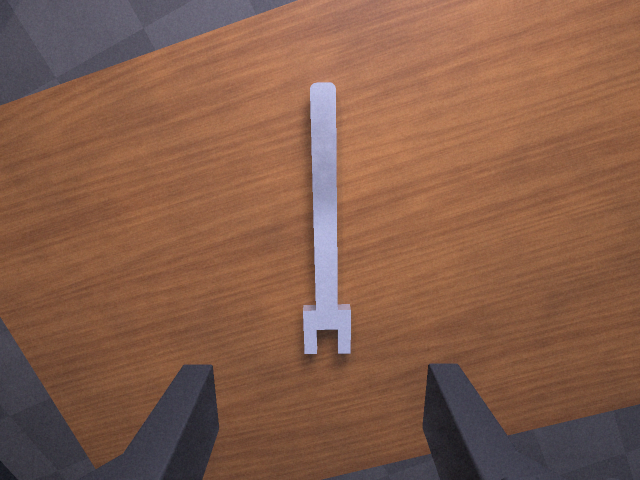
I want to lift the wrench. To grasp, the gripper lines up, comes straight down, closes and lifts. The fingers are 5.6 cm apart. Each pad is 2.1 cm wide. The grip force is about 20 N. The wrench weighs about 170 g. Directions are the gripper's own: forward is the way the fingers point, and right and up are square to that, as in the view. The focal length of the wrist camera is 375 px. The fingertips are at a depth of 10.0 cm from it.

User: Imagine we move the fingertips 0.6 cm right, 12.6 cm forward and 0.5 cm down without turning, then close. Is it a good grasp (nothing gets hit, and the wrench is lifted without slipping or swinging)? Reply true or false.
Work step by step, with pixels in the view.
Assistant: Open fingertips: [283, 256] and [377, 255]
Their height above the table: 1.5 cm
Way in: clear.
Between the pads: nothing. They close 0.7 cm short of it.
Answer: false

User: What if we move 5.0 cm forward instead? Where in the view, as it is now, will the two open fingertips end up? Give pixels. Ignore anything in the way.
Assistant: [249, 310] and [391, 309]

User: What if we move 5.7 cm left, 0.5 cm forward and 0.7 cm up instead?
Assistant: [12, 364] and [216, 363]

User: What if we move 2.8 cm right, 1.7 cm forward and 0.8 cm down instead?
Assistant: [320, 380] and [496, 379]
